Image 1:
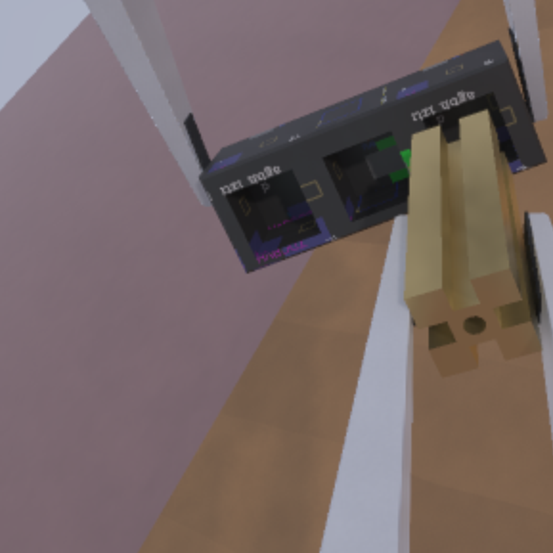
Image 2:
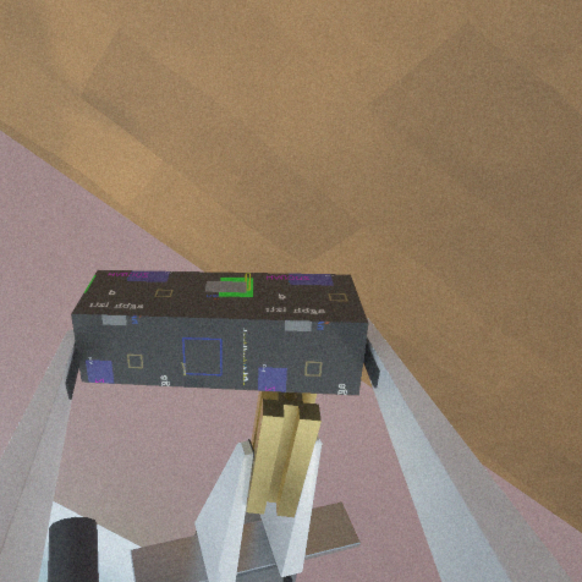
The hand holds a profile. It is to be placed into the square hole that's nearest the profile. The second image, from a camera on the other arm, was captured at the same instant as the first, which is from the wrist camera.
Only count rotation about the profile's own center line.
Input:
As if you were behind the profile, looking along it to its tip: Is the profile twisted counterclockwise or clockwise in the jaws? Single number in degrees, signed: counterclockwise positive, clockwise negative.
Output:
19

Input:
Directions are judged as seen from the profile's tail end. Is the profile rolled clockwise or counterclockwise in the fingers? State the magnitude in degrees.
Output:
counterclockwise, 19°

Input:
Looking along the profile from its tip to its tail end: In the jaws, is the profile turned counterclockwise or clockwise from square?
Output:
clockwise

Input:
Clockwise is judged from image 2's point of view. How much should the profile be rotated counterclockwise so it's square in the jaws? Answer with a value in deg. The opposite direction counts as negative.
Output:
19

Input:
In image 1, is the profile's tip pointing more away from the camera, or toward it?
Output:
away
